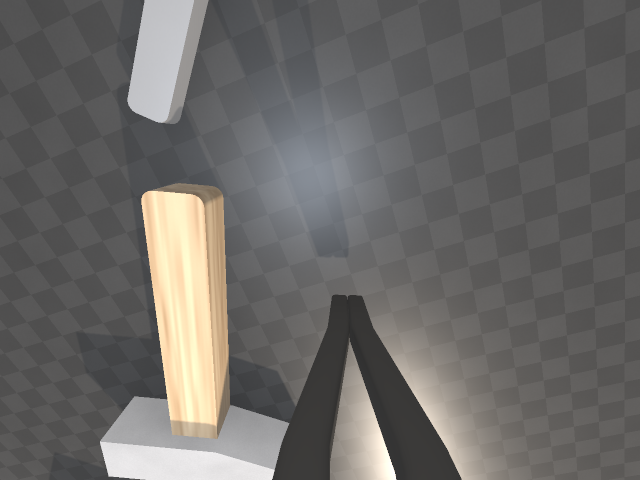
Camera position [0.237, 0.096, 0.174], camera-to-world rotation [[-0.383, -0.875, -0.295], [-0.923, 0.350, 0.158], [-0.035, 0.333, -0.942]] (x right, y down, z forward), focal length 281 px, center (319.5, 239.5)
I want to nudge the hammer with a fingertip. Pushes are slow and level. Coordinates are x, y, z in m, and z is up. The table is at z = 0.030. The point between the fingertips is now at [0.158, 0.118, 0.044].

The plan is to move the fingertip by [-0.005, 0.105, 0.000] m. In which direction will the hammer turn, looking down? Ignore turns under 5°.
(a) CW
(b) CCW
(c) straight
b
